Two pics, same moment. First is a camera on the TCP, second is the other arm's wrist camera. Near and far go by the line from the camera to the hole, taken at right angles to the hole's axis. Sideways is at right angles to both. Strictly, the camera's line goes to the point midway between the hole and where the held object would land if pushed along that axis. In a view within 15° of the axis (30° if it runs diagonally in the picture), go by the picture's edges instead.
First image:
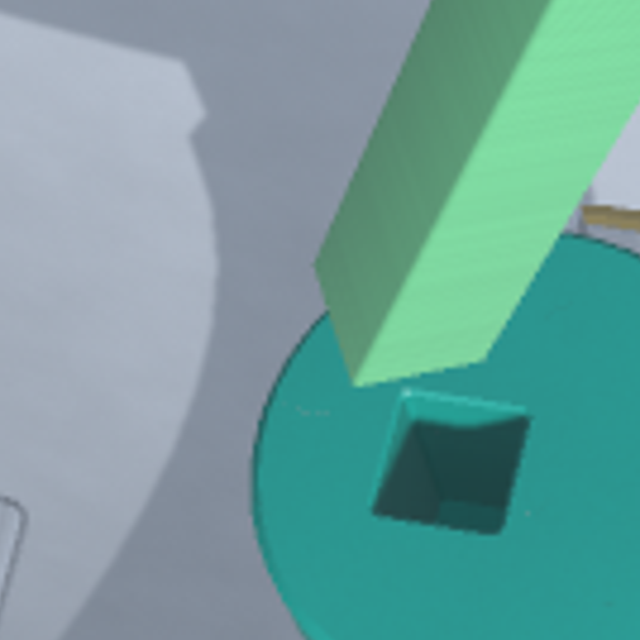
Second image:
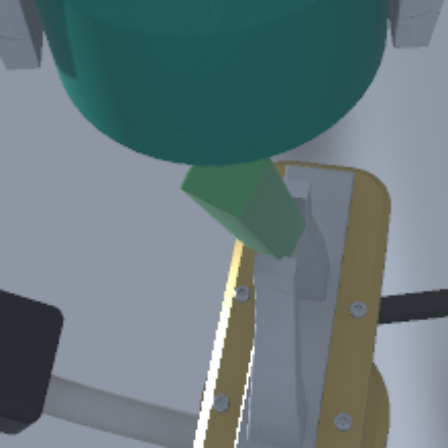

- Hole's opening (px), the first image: (450, 461)
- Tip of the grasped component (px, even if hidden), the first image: (398, 313)
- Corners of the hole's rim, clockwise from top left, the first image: (403, 392), (528, 412), (498, 531), (370, 510)
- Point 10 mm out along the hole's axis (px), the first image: (434, 414)
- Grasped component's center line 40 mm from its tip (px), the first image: (535, 50)
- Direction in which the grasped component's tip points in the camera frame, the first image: [-0.34, 0.49, 0.80]
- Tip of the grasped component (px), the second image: (224, 172)
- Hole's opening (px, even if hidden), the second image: (209, 58)
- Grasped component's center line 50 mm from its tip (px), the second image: (260, 215)
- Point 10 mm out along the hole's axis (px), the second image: (215, 100)
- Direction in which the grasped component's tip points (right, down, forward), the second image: [-0.15, -0.17, -0.97]
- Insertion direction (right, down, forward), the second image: [-0.08, -0.52, -0.85]
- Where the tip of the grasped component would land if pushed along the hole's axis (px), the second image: (208, 58)
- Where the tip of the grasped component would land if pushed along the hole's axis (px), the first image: (449, 462)
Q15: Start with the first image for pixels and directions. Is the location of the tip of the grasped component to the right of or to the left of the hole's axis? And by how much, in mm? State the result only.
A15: Left, 0.1 mm
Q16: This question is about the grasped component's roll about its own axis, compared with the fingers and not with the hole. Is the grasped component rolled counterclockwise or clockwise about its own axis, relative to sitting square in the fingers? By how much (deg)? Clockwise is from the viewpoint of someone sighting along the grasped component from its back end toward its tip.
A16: Counterclockwise, 20°
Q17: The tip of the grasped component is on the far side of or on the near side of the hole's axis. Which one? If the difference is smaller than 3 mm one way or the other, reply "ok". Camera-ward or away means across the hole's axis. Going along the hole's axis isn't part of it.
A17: ok
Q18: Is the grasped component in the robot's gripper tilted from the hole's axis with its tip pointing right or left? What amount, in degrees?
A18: Left, 21°
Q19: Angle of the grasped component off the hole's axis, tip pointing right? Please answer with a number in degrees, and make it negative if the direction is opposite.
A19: -21
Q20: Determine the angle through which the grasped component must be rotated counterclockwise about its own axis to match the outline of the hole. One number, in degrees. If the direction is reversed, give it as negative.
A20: -32
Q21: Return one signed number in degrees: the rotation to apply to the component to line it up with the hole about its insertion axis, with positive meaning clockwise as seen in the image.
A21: 32
